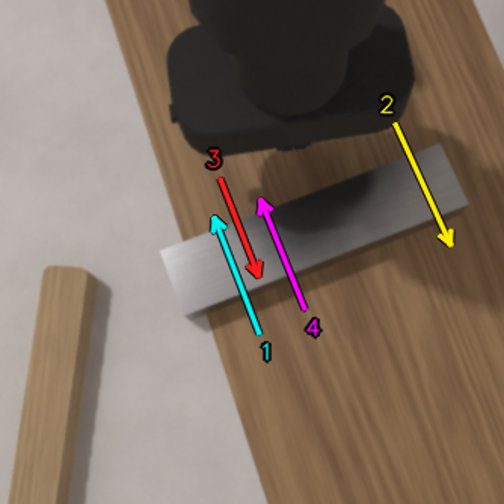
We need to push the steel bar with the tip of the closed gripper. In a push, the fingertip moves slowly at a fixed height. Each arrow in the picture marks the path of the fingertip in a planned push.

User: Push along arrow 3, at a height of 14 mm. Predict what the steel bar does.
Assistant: It slides, and turns counterclockwise by about 25° (seen from above).

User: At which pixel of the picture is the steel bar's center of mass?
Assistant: [315, 232]

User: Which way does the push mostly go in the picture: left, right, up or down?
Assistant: down

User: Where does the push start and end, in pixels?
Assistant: From [220, 179] to [258, 275]
